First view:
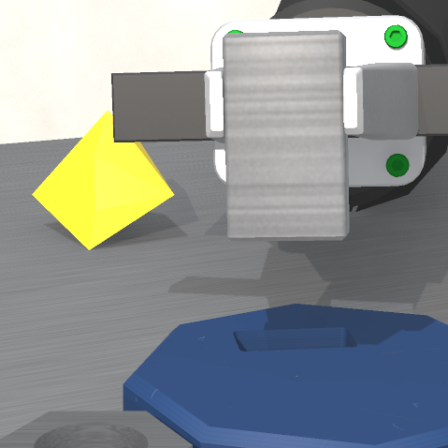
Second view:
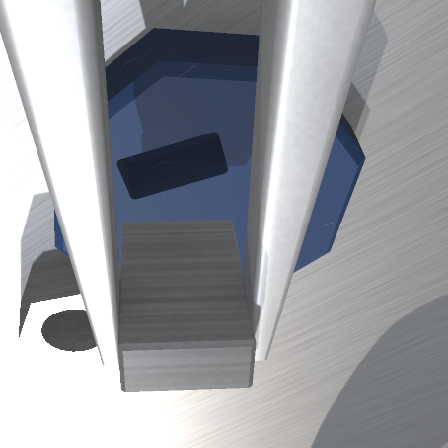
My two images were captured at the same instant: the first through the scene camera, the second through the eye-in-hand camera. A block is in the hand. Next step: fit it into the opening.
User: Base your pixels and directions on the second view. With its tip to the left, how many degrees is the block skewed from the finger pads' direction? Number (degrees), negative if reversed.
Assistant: 0.0
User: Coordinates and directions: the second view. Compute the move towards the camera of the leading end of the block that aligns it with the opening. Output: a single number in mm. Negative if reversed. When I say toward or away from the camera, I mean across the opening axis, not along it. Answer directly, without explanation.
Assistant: 2.3
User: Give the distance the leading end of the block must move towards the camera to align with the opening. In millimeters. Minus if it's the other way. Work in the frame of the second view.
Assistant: 2.3
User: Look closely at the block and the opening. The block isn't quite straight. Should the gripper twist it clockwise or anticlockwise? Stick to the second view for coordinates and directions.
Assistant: anticlockwise
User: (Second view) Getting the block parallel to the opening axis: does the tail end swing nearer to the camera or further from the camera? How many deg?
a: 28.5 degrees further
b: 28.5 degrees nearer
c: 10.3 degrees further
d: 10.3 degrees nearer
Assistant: c
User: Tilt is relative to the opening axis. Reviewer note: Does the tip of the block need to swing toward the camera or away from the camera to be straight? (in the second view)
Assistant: The tip needs to swing 10.3° toward the camera.
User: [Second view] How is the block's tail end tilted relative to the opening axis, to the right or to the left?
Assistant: left
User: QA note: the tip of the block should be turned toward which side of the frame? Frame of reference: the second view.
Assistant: Left
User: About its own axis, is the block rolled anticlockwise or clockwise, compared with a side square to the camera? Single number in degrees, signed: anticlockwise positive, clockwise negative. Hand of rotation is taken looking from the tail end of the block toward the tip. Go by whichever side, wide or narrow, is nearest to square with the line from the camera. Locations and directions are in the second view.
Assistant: -3.4
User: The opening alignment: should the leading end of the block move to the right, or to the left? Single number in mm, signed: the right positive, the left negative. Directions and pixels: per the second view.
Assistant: 1.4
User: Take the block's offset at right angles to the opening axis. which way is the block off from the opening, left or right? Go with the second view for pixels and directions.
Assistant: left
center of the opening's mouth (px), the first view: (294, 338)
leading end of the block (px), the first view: (289, 238)
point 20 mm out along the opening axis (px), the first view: (297, 230)
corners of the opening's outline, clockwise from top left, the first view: (232, 331), (346, 326), (358, 346), (240, 351)
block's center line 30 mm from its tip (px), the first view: (285, 62)
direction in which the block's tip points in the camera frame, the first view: [0.02, 0.99, 0.10]
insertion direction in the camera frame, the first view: [-0.01, 0.96, 0.28]
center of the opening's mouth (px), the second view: (173, 166)
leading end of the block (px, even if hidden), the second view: (177, 241)
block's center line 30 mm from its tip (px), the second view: (185, 347)
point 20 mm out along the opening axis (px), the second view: (183, 234)
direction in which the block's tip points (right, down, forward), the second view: [-0.05, -0.64, 0.76]
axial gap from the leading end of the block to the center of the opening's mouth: 19.2 mm
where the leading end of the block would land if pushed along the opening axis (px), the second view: (167, 177)
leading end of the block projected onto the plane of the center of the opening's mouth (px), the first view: (287, 343)
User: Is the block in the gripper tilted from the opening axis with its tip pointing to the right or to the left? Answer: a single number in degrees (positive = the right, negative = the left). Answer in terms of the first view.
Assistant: 2.5
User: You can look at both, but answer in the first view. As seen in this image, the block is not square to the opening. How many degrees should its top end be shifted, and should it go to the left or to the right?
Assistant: 2.5 degrees, to the right
